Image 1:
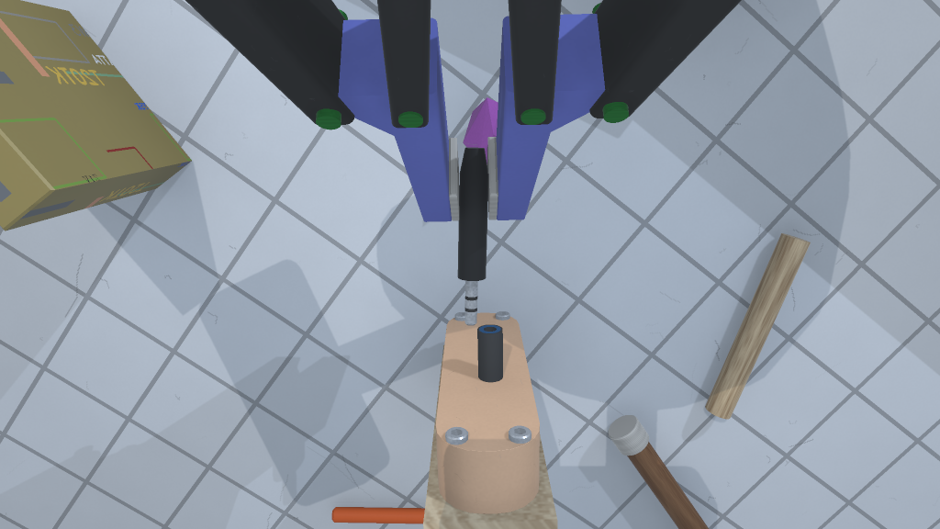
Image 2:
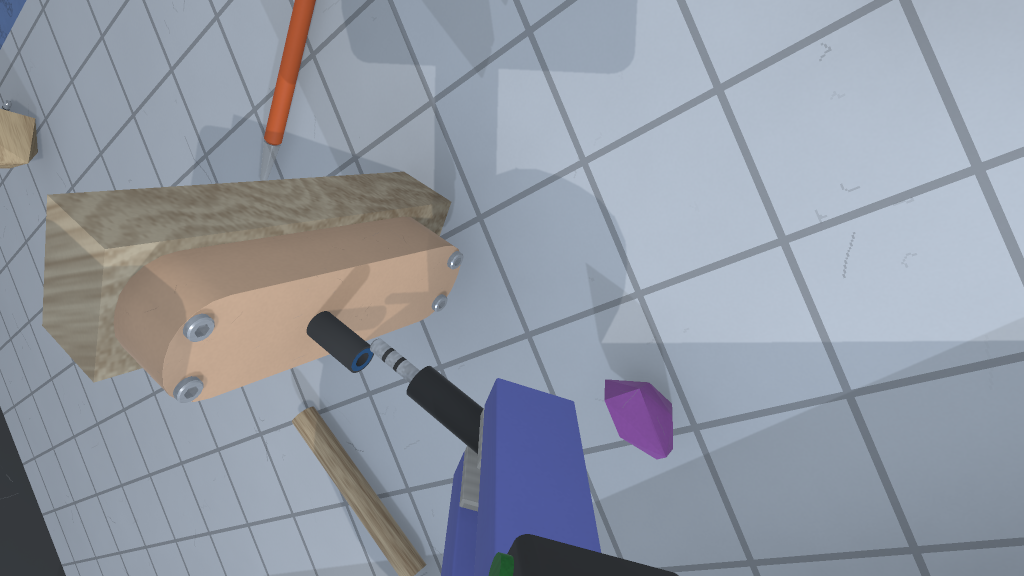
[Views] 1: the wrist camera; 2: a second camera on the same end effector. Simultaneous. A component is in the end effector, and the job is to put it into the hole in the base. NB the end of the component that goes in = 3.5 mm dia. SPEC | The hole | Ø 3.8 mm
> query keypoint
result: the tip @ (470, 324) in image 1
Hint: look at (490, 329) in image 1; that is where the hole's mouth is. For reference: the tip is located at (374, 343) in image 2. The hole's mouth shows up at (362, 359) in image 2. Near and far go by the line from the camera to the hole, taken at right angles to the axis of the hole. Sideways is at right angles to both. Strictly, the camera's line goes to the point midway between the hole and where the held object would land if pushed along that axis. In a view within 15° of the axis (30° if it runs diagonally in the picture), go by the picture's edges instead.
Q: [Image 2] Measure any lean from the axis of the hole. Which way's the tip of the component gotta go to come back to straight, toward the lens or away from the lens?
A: Away
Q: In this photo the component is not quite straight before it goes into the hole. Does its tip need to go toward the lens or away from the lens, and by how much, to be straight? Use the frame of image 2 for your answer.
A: Away from the lens, 3°
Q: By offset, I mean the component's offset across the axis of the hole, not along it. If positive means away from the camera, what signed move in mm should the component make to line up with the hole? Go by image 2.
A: +3.3 mm
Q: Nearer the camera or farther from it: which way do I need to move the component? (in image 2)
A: Farther from it.
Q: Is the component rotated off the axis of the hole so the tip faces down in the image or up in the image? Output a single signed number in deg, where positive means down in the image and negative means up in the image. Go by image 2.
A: -1
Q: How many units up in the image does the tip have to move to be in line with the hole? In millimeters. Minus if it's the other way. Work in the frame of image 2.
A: -4.4
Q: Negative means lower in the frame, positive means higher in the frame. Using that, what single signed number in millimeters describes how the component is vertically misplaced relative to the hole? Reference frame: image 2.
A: +4.4 mm
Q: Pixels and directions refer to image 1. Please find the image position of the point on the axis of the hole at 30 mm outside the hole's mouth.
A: (488, 227)
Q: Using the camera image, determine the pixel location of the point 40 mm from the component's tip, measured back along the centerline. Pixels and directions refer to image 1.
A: (473, 184)
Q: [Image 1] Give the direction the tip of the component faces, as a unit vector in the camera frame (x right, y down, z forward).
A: [-0.02, 0.97, 0.24]
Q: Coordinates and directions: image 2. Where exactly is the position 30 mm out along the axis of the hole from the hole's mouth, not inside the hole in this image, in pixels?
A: (459, 439)
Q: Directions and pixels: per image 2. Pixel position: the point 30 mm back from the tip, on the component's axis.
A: (475, 426)
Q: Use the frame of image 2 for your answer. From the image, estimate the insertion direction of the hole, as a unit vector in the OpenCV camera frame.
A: [-0.77, -0.52, 0.37]
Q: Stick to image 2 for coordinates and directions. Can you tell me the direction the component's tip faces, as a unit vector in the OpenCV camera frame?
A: [-0.77, -0.55, 0.33]
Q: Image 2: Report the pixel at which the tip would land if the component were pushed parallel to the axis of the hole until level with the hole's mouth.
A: (369, 339)
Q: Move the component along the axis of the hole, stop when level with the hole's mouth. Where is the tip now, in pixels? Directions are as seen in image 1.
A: (470, 329)
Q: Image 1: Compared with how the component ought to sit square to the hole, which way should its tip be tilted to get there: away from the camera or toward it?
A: Away from the camera
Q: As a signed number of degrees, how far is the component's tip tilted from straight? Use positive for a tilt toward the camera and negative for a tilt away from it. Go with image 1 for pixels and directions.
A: +2°
